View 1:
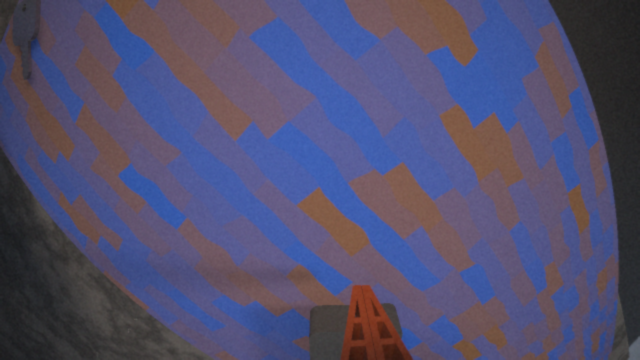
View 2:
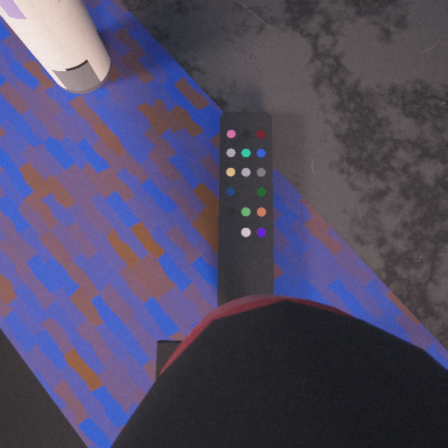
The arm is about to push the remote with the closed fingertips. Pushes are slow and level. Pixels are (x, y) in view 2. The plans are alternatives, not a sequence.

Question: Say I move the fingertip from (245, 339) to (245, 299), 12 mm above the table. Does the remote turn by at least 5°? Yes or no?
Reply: No

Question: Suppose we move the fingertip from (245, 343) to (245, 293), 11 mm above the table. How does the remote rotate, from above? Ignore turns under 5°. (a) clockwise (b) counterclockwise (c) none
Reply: c

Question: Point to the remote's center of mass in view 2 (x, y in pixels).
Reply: (245, 209)

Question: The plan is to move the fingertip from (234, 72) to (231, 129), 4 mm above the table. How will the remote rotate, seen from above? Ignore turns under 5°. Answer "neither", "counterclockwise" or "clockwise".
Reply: neither

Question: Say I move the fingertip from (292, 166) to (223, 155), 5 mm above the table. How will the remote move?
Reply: It slides, and turns counterclockwise by about 30° (seen from above).

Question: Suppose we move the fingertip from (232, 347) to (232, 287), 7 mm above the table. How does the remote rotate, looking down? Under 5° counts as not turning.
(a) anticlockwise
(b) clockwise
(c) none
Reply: c

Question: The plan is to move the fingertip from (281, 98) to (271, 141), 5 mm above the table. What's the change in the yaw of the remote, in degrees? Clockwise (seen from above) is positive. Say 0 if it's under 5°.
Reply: 0

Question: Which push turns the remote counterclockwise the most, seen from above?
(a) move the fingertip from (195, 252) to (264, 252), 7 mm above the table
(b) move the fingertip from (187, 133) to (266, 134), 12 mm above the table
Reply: (a)

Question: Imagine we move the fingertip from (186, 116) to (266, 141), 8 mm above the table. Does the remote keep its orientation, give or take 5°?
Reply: No

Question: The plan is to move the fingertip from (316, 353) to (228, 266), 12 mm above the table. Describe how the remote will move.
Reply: It slides, and turns clockwise by about 15° (seen from above).
